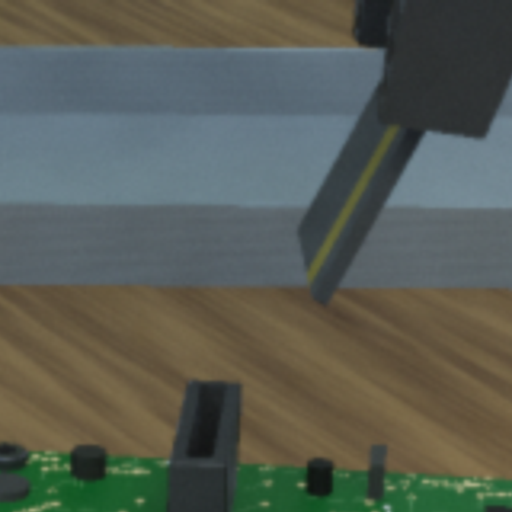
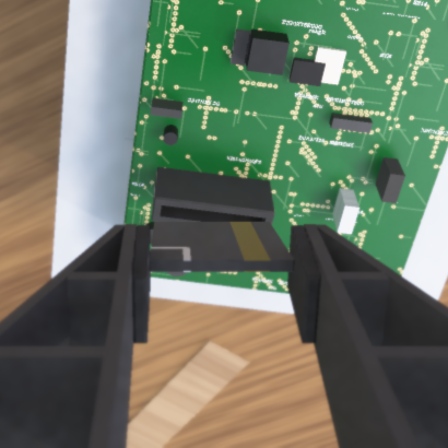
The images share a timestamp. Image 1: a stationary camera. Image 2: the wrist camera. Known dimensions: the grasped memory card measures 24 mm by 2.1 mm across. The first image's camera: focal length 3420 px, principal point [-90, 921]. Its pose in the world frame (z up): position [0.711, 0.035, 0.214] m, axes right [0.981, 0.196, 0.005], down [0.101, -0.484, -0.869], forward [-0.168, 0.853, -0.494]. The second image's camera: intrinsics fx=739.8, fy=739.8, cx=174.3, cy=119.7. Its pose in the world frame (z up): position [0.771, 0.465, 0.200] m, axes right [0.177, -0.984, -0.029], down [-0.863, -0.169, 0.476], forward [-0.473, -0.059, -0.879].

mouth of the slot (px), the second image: [212, 217]
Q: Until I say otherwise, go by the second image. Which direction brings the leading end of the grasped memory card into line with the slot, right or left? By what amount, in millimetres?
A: 0.2 mm right
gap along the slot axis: 19.9 mm
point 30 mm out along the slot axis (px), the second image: [215, 304]
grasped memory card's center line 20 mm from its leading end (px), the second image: [217, 249]
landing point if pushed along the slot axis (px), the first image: [301, 419]
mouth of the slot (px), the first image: [206, 420]
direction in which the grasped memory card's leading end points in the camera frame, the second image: [0.00, -0.06, 1.00]
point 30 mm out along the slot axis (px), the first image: [218, 189]
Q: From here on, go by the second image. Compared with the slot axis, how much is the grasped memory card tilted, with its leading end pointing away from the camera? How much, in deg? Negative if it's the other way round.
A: 25
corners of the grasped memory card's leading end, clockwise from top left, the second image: [154, 221], [269, 221], [269, 231], [154, 231]
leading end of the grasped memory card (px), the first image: [311, 267]
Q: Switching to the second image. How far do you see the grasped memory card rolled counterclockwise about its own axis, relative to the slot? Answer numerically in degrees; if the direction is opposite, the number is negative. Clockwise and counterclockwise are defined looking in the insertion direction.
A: 8
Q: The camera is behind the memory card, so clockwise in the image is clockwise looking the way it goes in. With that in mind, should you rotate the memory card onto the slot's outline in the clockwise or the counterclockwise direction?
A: Rotate it in the clockwise direction.
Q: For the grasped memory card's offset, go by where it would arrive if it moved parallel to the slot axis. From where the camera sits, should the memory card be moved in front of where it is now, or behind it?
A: behind
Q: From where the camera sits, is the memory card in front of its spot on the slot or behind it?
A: in front
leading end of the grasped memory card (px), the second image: [212, 226]
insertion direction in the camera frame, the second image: [0.03, -0.48, 0.88]
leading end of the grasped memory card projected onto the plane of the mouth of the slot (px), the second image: [210, 175]
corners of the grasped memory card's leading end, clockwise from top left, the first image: [296, 230], [310, 237], [326, 306], [311, 299]
